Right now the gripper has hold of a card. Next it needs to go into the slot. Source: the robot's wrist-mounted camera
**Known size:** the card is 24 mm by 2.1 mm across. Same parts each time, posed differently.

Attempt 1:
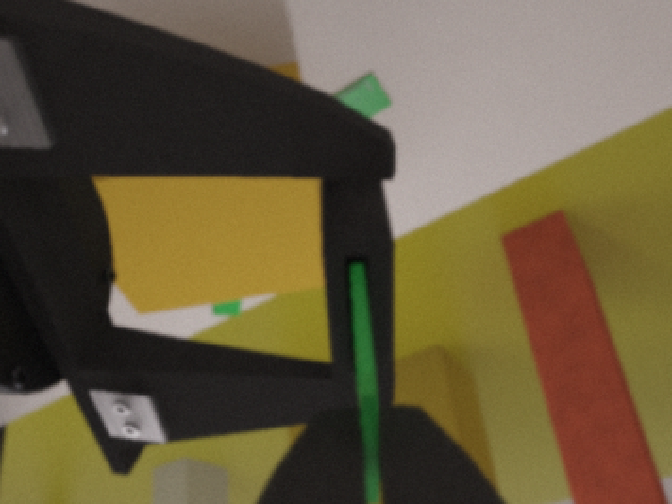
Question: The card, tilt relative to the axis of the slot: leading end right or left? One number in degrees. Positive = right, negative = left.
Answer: 0.0
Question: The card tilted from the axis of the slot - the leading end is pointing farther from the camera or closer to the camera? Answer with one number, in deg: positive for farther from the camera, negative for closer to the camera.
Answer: 0.0
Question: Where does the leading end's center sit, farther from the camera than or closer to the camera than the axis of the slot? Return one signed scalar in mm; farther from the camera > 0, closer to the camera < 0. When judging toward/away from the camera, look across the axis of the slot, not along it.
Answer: 0.0
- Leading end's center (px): x=359, y=321
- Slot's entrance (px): x=359, y=318
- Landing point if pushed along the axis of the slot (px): x=359, y=318

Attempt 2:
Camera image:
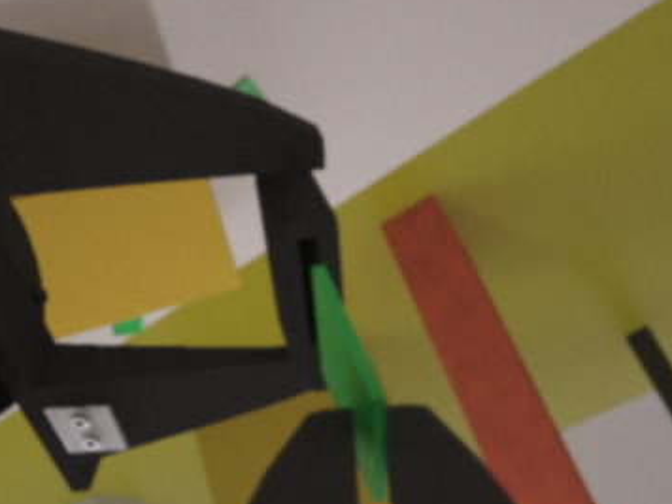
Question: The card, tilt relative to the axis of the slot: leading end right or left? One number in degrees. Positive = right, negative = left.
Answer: -0.8
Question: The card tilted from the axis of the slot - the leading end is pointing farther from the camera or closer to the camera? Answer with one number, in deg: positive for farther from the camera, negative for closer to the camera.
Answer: -1.9
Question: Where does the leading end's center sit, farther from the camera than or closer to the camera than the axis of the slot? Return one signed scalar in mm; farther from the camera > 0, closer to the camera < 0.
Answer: -4.9
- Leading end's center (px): x=322, y=322
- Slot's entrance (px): x=313, y=295
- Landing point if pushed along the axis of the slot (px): x=304, y=276
